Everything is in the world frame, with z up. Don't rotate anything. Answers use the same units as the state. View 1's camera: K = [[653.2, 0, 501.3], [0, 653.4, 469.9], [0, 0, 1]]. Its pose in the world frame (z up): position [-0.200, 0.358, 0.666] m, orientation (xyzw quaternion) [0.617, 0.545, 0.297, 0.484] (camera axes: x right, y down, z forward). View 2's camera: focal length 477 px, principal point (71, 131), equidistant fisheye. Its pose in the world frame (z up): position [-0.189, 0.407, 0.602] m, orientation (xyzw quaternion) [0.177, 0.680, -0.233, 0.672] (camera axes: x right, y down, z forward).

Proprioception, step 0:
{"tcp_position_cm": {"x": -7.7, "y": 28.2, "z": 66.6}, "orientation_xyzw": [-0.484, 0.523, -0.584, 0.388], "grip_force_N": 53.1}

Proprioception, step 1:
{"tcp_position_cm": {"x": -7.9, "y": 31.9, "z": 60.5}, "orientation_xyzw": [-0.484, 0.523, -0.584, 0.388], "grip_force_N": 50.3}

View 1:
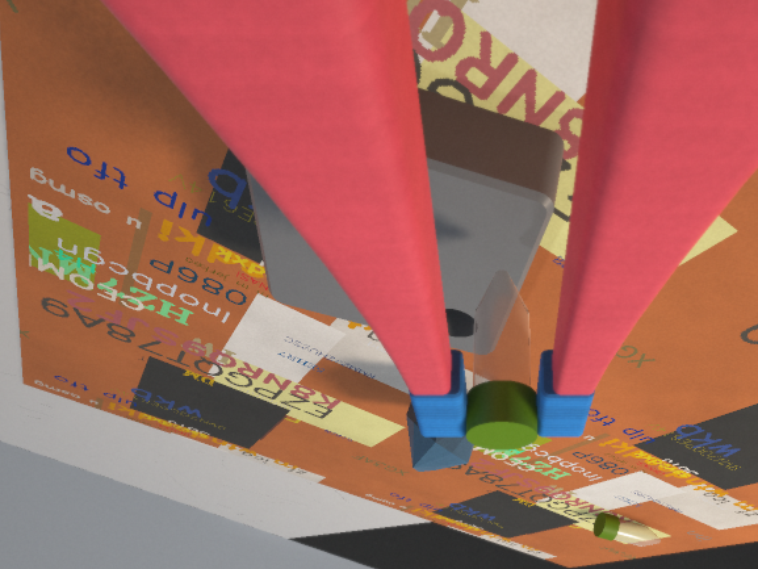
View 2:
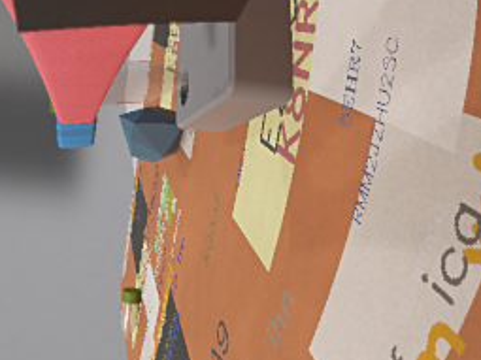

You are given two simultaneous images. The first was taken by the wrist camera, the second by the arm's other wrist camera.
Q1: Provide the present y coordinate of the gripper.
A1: 31.9
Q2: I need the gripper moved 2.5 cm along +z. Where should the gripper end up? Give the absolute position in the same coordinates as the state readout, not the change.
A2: {"x": -7.9, "y": 31.9, "z": 63.0}
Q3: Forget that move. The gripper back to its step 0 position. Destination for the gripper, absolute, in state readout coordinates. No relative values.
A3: {"x": -7.7, "y": 28.2, "z": 66.6}
